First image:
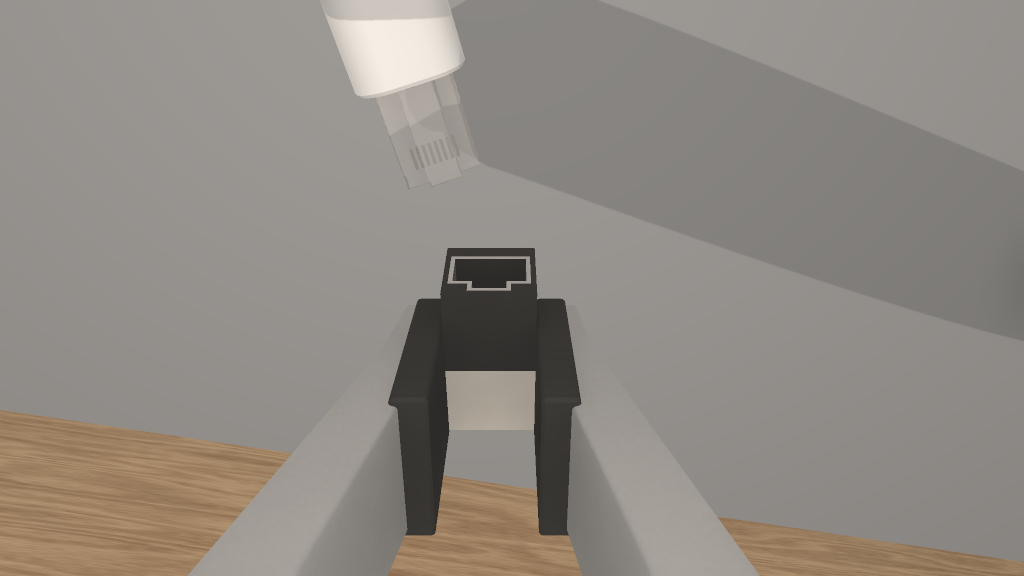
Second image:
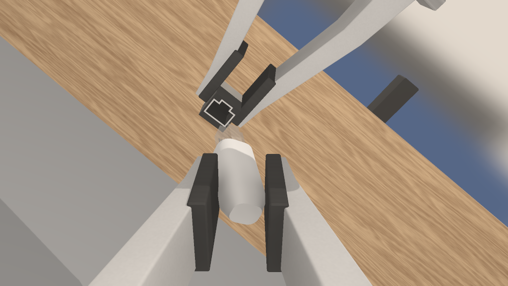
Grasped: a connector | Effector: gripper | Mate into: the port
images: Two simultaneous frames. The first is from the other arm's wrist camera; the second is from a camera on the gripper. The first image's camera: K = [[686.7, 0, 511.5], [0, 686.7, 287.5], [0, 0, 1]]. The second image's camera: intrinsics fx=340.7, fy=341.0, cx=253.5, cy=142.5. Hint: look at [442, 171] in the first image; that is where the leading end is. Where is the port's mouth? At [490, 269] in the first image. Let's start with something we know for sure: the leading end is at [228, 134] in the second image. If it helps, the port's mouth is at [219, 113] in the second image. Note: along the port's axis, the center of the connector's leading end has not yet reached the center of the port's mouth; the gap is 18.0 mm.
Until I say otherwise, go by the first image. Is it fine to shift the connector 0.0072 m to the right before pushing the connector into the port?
No. Swing the connector's rear end 15 degrees to the right and 3 degrees toward the viewer, pivoting on its leading end. Roll it 14 degrees clockwise, as seen from its rear end. Then make that move, and push it straight in.
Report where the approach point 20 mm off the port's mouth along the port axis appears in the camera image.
[487, 159]
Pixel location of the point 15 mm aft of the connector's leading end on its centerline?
[410, 77]
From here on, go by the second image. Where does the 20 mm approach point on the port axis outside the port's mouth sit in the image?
[215, 127]
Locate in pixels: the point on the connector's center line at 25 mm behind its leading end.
[235, 167]
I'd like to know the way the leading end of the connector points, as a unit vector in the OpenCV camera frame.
[-0.18, -0.56, 0.81]
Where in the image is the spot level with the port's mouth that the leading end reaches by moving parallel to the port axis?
[230, 121]
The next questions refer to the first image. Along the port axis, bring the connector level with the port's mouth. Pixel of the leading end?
[447, 270]
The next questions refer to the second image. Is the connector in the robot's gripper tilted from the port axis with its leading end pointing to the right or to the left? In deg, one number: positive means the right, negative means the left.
-13
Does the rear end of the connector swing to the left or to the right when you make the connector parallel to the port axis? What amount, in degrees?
13 degrees left
